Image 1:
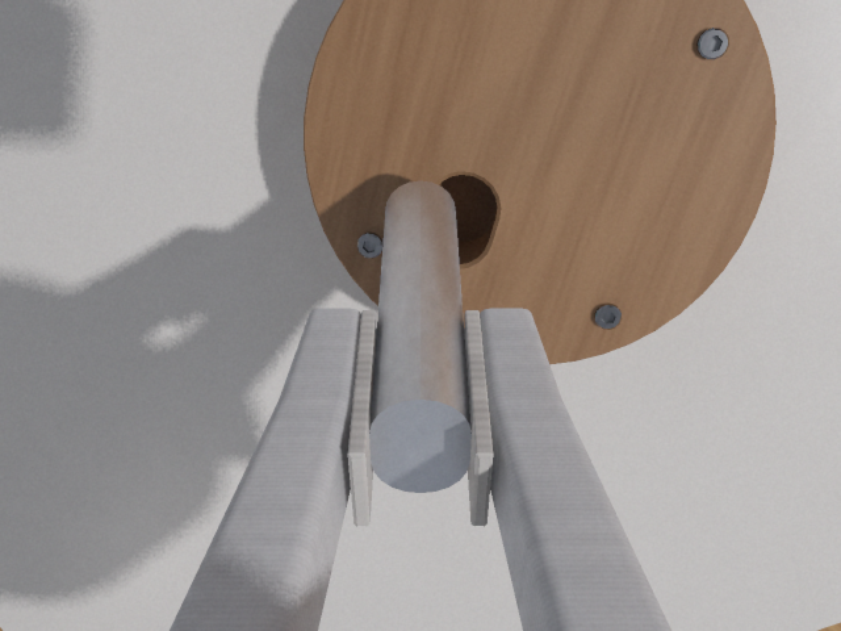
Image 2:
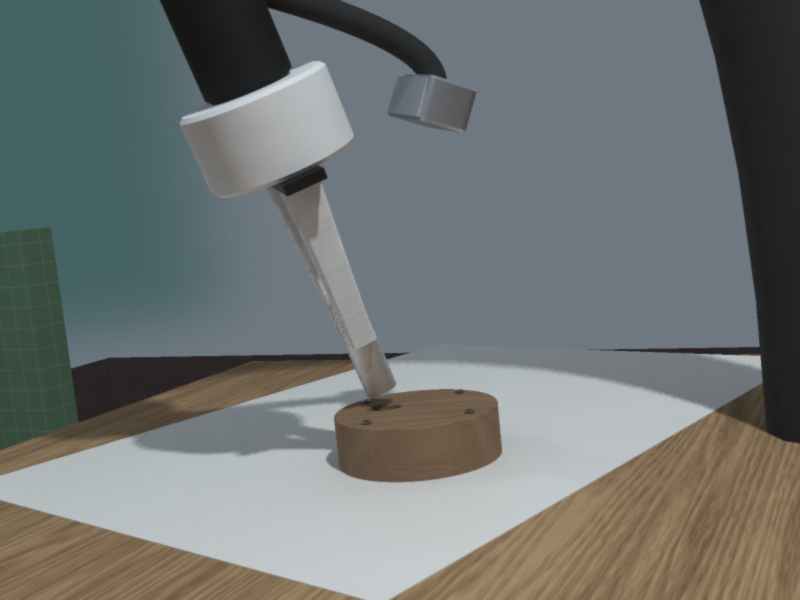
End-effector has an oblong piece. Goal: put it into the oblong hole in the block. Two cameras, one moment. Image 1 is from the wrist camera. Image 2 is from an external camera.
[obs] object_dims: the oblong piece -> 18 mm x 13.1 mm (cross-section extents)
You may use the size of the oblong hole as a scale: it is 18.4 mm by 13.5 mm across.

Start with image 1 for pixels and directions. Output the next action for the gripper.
Swing the oblong piece's back end 7.7 degrees to the left and 18.6 degrees toward the top of the picture, pivoting on its tip. Twist it 13.6 degrees clockwise, as seen from its back end. Move the oblong piece 0.65 cm to the right and 0.14 cm toward the bottom of the picture. Then slide it straight in.
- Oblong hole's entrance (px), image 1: [459, 221]
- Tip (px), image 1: [420, 223]
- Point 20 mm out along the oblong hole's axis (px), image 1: [448, 246]
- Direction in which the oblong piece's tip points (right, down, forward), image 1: [0.00, -0.62, 0.78]
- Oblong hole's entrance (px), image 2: [384, 407]
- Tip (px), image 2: [381, 389]
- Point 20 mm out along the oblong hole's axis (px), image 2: [380, 371]
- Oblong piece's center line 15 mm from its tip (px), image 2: [371, 366]
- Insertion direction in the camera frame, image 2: [0.10, 0.99, 0.11]
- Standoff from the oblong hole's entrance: 0.88 cm
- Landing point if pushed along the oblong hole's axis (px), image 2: [383, 404]
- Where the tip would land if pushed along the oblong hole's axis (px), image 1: [426, 213]
